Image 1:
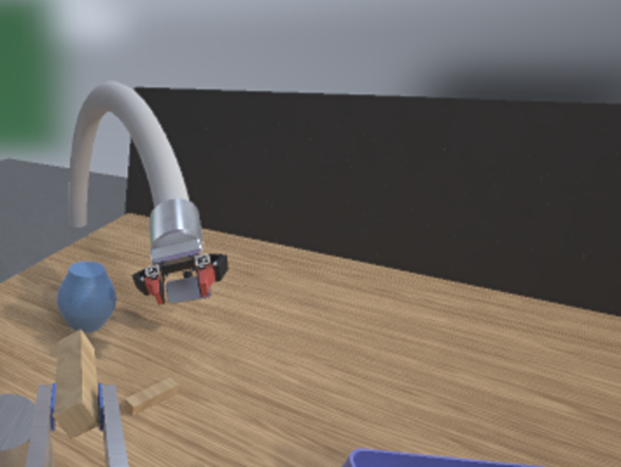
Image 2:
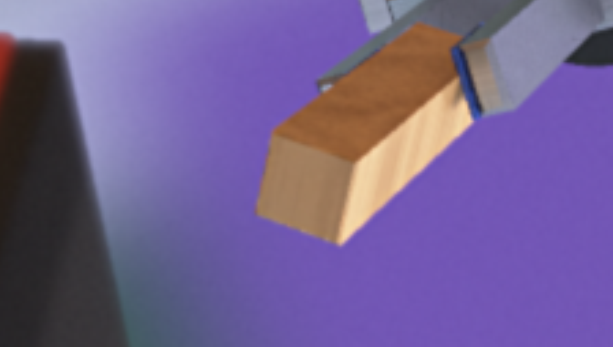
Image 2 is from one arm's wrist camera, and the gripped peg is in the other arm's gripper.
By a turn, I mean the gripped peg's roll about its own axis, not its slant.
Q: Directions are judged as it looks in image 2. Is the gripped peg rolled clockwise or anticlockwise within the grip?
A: clockwise
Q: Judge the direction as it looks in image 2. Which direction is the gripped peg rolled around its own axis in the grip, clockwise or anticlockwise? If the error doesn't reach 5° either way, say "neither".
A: clockwise
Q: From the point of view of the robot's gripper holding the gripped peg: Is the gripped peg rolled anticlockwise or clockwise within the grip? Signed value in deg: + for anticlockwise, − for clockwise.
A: 32
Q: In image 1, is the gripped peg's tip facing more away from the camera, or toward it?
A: away
